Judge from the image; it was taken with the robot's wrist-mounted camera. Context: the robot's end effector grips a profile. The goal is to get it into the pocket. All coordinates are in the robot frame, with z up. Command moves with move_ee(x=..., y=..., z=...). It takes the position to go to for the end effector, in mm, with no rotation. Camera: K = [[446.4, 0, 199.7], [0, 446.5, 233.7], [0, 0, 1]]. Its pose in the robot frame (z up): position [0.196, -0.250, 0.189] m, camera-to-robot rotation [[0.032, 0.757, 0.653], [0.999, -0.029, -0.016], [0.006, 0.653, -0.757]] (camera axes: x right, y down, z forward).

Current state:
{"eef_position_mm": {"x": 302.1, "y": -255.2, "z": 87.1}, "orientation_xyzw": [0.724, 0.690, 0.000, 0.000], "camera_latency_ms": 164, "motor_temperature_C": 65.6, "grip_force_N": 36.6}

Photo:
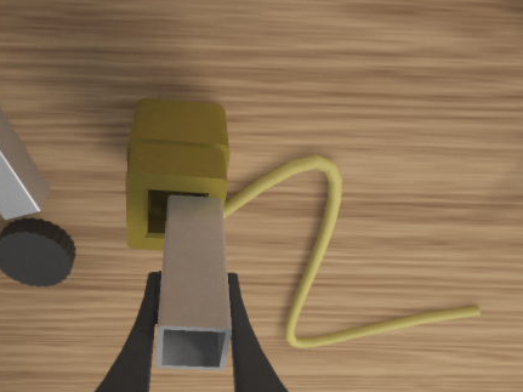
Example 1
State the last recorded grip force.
36.6 N
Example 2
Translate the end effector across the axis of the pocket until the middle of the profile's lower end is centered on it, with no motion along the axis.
move_ee(x=301.1, y=-262.3, z=87.1)
